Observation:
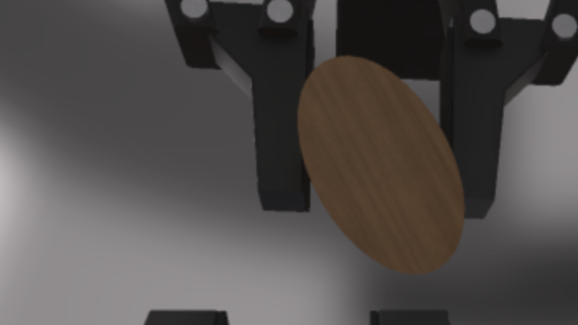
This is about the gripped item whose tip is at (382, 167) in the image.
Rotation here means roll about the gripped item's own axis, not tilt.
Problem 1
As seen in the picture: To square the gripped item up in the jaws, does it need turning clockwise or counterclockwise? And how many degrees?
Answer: Clockwise, 31.7 deg
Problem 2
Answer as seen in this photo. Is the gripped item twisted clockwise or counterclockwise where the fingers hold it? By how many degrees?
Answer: Counterclockwise, 31.7 deg
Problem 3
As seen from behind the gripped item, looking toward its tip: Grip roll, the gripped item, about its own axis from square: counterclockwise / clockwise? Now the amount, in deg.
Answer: Clockwise, 31.7 deg
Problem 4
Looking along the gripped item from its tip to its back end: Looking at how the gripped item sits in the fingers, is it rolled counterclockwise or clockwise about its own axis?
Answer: Counterclockwise
